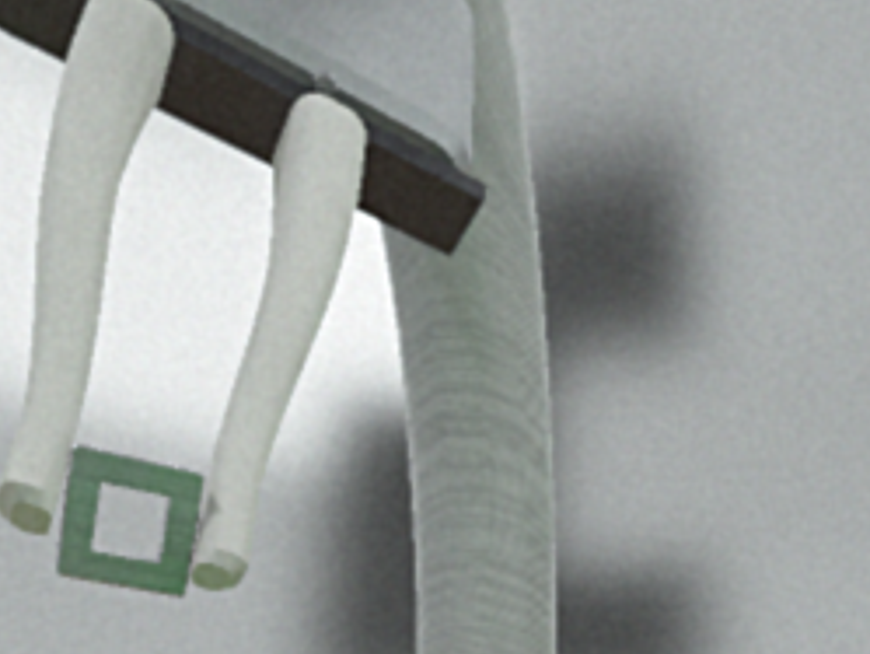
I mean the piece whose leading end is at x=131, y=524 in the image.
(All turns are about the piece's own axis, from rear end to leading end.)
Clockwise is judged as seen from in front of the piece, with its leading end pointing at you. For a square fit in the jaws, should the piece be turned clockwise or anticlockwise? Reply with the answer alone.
clockwise
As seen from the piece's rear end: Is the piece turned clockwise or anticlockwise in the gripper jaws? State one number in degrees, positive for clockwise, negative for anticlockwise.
7
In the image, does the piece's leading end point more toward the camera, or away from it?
toward
